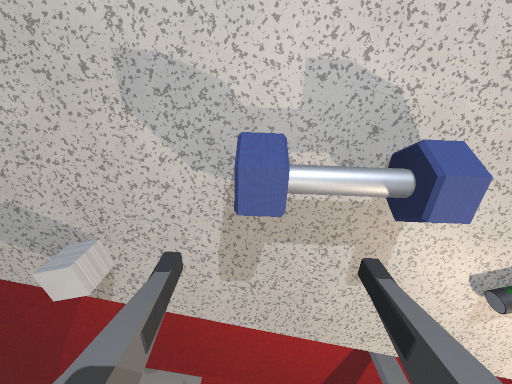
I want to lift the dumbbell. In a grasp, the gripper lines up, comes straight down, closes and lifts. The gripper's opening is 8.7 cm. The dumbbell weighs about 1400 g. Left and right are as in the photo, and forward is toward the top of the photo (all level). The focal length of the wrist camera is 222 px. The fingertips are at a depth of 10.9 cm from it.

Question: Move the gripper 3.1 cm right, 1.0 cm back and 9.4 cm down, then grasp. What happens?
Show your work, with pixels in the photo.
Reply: Open fingertips: [251, 198] and [347, 201]
Their height above the table: 2.1 cm
Way in: a finger hits the dumbbell at [248, 215].
Answer: A finger hits the dumbbell on the way in.

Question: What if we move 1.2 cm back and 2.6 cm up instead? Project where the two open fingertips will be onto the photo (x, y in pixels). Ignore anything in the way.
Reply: [166, 329] and [380, 335]

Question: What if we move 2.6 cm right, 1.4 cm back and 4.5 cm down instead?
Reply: [241, 232] and [365, 236]

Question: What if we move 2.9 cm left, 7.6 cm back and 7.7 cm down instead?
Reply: [188, 269] and [279, 272]

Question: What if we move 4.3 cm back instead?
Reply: [192, 321] and [344, 325]
